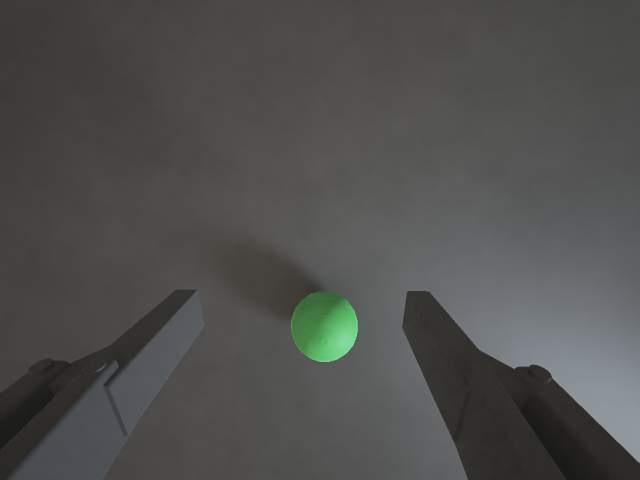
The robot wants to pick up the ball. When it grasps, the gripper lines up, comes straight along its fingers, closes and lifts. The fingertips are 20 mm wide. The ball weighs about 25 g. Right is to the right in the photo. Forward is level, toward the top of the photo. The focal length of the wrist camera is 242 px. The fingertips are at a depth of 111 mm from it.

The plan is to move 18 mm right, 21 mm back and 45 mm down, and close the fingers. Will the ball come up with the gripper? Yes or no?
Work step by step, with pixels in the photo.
Open fingertips: (264, 315) and (408, 316)
Their height above the table: 22 mm
Way in: clear.
The fingers overlap it by 22 mm from their tips.
Width at the pads: 42 mm
Once gripped, the pads press on it head-on.
Weight: about 25 g
Center of mass: (324, 324)
The pads can hold that.
Answer: Yes

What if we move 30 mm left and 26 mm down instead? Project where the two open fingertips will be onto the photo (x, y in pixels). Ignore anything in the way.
(171, 291) and (334, 292)

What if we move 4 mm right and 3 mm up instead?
(207, 310) and (415, 312)

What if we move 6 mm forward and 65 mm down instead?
(246, 267) and (374, 268)

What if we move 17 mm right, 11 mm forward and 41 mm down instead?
(260, 268) and (411, 268)

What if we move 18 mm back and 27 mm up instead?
(164, 386) and (428, 390)

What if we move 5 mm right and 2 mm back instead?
(212, 313) and (415, 315)
